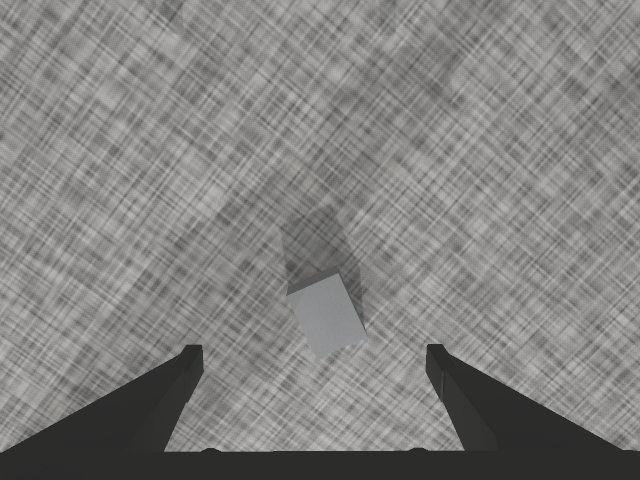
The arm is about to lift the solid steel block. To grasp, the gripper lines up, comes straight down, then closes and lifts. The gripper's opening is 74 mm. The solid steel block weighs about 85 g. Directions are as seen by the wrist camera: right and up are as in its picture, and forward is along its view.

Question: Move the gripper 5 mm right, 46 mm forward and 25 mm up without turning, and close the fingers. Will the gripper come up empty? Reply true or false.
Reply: true
